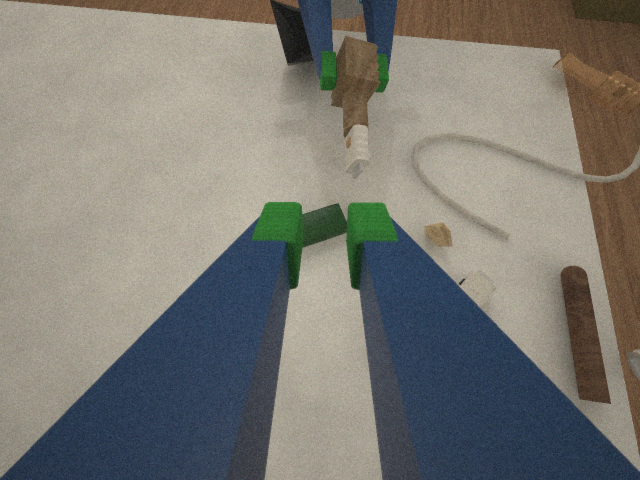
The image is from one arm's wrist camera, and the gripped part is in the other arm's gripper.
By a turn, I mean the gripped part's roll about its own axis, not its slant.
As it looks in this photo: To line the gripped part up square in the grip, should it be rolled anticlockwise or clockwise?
anticlockwise
